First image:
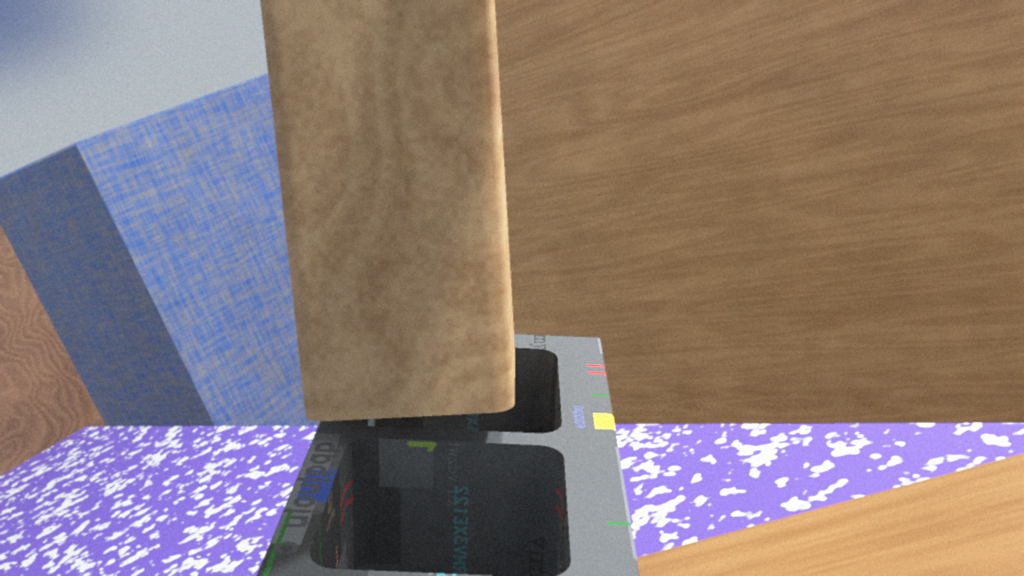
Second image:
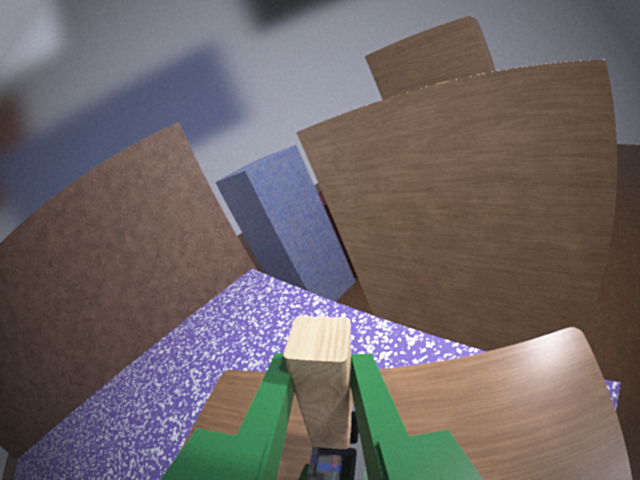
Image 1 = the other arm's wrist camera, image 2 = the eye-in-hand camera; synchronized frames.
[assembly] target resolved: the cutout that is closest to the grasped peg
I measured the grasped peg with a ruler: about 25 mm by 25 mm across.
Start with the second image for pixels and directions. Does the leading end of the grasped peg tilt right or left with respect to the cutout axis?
Right

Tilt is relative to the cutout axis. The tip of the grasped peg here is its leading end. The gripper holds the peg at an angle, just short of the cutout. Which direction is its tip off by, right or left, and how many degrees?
Right, 6 degrees

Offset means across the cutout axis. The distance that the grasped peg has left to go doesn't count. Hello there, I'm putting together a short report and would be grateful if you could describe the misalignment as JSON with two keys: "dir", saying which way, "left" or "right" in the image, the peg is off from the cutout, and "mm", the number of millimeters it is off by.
{"dir": "left", "mm": 5}

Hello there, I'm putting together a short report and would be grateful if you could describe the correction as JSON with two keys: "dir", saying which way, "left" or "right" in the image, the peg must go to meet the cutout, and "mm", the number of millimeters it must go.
{"dir": "right", "mm": 5}

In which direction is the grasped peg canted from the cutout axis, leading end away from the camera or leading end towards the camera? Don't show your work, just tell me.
Towards

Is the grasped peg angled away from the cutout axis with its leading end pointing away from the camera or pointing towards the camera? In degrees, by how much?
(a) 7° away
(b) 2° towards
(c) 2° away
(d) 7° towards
d

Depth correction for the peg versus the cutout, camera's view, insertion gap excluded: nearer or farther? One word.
farther

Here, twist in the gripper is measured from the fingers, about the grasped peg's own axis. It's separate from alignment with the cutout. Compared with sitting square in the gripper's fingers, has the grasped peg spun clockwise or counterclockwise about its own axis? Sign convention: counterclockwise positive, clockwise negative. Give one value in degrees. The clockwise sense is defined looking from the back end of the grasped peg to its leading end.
-7

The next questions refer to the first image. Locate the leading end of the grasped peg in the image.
(418, 382)

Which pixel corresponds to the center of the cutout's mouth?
(464, 384)

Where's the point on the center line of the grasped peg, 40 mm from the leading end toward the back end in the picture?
(392, 66)

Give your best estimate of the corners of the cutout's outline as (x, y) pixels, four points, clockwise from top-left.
(381, 342), (557, 349), (562, 434), (352, 425)

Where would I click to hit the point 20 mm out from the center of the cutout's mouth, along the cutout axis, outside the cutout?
(467, 244)

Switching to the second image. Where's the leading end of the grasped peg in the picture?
(331, 432)

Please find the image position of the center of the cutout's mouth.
(340, 426)

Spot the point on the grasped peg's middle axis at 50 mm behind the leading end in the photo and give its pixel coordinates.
(326, 398)

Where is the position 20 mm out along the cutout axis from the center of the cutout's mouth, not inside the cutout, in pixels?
(342, 417)

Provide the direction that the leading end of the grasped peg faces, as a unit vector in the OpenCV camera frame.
[0.09, 0.90, 0.43]

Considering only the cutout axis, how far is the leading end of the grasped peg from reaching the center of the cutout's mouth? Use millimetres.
3 mm

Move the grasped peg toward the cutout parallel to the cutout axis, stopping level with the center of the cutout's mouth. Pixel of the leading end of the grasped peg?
(331, 433)

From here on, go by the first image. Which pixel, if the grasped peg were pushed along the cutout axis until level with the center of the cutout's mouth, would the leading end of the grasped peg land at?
(418, 403)
